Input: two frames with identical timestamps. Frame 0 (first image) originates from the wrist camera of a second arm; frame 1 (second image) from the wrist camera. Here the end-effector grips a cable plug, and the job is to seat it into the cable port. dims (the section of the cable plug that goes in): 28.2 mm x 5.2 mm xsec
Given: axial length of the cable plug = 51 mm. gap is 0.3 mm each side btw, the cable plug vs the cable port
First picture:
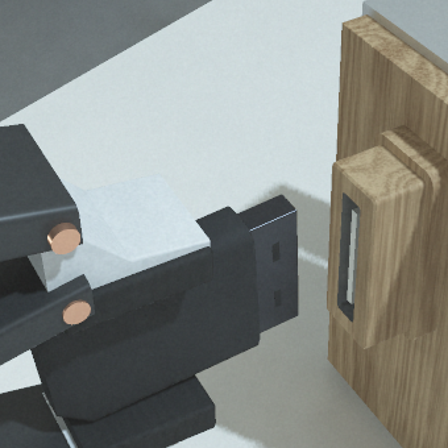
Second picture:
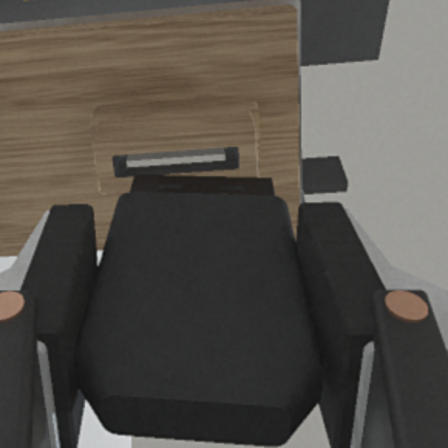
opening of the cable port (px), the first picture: [348, 260]
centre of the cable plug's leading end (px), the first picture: [291, 257]
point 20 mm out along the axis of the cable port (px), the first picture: [254, 297]
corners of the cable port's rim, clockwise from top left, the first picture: [342, 191], [360, 208], [353, 323], [337, 306]
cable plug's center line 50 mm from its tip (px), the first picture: [43, 368]
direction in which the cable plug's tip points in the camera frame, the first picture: [0.90, -0.41, 0.17]
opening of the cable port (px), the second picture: [175, 162]
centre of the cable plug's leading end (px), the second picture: [202, 186]
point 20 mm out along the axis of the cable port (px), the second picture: [175, 214]
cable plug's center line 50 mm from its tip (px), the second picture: [193, 416]
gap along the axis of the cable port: 12 mm
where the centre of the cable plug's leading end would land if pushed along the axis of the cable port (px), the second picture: [199, 157]
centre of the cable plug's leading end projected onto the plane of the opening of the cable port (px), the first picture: [347, 235]
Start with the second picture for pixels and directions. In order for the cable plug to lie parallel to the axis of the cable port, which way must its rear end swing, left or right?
right
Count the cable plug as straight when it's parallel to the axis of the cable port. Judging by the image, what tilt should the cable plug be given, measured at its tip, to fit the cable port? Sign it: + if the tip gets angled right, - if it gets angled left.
-4°
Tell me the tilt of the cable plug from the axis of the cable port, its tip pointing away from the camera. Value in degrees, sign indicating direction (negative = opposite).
0
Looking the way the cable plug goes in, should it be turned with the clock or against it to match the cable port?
Against it
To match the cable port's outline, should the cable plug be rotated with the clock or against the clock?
against
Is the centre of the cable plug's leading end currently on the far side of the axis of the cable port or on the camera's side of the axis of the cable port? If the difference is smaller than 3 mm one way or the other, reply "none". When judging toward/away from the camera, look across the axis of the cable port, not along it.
none
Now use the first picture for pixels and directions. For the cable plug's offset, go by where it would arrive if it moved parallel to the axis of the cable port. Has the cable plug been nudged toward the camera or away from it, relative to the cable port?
Toward it
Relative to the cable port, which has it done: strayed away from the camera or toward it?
toward
